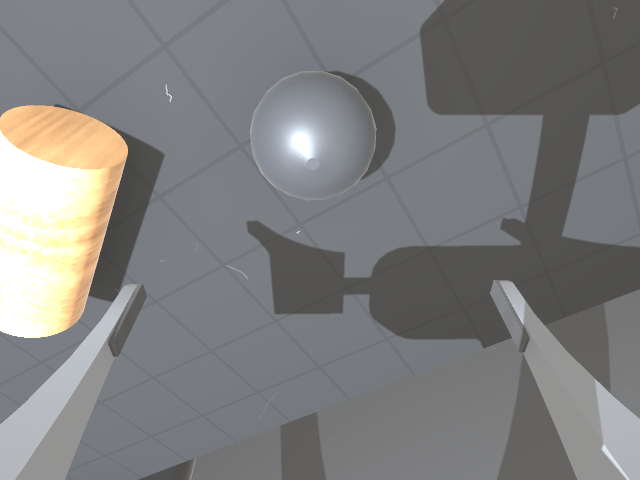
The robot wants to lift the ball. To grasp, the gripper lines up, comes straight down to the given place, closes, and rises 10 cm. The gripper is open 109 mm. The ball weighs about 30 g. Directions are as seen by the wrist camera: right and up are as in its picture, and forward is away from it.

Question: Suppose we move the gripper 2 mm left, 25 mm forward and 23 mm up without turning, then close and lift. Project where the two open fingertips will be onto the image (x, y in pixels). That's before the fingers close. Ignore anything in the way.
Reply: [166, 218] and [458, 216]

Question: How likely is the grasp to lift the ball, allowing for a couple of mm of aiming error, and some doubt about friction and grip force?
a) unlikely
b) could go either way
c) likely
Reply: a
